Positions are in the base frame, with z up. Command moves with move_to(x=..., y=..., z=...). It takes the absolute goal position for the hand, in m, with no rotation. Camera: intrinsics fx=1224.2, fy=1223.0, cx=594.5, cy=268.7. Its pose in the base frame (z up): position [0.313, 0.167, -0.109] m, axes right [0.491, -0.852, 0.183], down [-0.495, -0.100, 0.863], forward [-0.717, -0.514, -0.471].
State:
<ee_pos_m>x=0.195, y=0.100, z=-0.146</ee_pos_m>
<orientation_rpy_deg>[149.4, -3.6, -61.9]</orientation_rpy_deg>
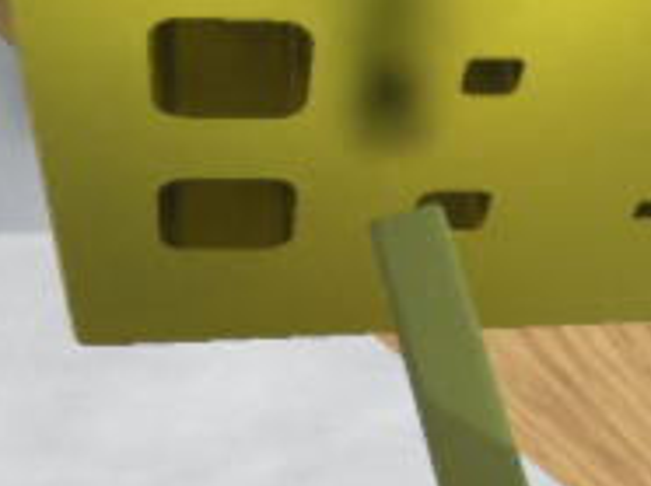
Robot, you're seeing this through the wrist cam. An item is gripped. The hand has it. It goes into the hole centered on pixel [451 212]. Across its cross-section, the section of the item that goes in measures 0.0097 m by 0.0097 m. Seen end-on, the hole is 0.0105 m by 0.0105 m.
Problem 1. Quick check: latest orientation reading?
[149.4, -3.6, -61.9]
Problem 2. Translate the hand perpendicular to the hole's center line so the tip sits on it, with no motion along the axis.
move_to(x=0.184, y=0.088, z=-0.146)
